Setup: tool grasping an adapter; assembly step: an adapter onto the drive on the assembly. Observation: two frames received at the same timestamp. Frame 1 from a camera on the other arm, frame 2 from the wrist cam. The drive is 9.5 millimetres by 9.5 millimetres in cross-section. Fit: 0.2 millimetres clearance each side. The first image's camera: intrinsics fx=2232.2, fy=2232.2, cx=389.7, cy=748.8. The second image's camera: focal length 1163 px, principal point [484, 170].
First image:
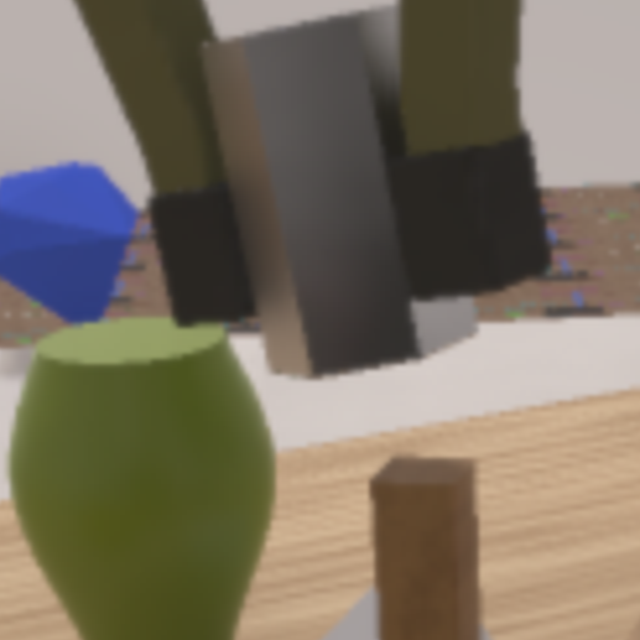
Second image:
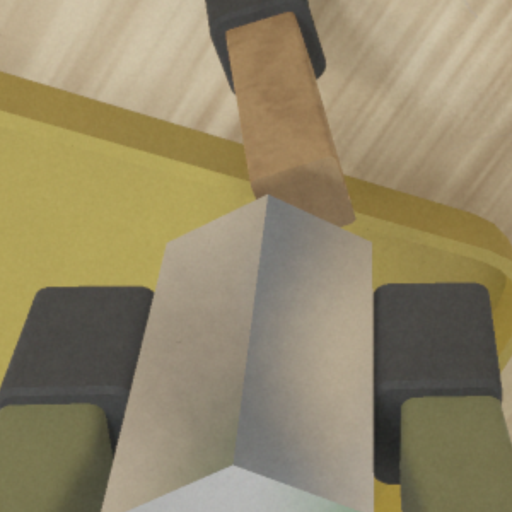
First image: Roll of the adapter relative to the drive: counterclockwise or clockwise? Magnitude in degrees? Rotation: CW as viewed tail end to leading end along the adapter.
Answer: 15° clockwise
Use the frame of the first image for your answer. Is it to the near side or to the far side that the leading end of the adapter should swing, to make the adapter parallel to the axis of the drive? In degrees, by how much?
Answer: 5° to the far side
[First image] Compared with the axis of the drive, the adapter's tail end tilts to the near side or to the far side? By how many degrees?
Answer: 5° to the far side
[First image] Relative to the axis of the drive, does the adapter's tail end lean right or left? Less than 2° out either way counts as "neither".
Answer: left
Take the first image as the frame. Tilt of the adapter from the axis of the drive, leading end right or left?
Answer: right
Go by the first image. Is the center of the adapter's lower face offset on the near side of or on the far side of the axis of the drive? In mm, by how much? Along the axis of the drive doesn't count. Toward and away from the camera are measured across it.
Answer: 1.6 mm to the far side
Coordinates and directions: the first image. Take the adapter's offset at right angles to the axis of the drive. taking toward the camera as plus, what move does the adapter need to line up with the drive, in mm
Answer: +1.6 mm
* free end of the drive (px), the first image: [423, 470]
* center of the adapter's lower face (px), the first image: [373, 354]
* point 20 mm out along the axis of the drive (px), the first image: [414, 286]
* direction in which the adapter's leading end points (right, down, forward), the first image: [0.19, 0.93, 0.32]
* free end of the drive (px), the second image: [304, 202]
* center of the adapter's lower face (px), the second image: [272, 286]
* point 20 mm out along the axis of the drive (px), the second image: [330, 318]
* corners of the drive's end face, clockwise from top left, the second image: [248, 181], [333, 154], [357, 221], [275, 248]
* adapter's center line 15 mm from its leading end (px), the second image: [261, 391]
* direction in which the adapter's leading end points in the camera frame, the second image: [-0.08, -0.54, 0.84]
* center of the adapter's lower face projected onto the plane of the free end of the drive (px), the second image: [260, 216]
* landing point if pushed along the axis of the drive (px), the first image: [379, 468]
